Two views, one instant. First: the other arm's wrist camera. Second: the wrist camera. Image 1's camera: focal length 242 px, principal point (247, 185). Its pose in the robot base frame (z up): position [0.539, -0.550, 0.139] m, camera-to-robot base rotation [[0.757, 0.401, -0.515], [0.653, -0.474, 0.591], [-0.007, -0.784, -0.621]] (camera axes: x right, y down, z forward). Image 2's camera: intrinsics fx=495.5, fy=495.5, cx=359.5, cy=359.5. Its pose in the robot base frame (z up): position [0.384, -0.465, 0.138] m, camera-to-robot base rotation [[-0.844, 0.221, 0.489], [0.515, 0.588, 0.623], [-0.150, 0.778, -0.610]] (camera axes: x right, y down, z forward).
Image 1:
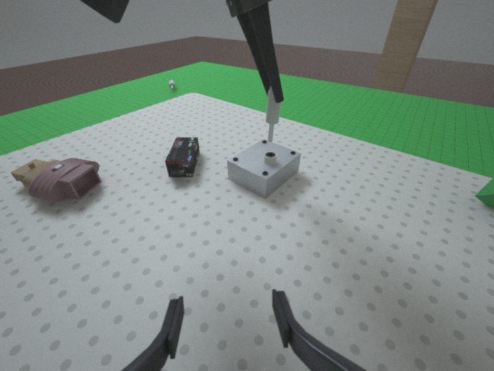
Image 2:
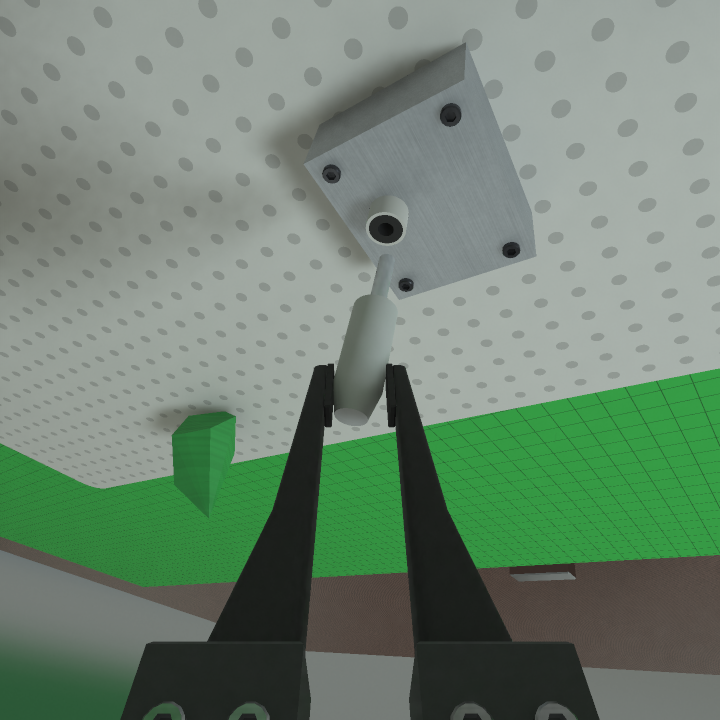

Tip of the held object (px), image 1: (270, 141)
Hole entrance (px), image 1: (270, 154)
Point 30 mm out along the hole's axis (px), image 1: (272, 122)
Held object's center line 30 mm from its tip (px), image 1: (273, 106)
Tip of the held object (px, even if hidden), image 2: (387, 258)
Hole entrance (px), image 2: (385, 229)
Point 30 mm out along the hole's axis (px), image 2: (370, 309)
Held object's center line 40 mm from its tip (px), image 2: (357, 388)
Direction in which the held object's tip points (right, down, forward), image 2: [0.19, -0.79, 0.58]
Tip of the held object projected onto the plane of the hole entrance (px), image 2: (392, 228)
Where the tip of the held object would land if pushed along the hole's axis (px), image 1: (269, 153)
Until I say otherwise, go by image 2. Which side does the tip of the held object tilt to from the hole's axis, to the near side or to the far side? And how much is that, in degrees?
Near side, 1.8°
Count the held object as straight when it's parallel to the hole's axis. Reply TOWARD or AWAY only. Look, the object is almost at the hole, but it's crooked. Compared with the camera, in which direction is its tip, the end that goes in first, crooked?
TOWARD
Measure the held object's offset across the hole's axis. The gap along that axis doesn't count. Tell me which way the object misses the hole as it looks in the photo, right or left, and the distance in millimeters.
Right, 1.8 millimeters
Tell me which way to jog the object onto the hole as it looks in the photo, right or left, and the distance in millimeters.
Left, 1.8 millimeters
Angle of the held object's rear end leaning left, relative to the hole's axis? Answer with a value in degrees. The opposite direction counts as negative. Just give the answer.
1.9
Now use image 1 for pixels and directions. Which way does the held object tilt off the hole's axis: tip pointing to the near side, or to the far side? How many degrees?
Far side, 1.3°
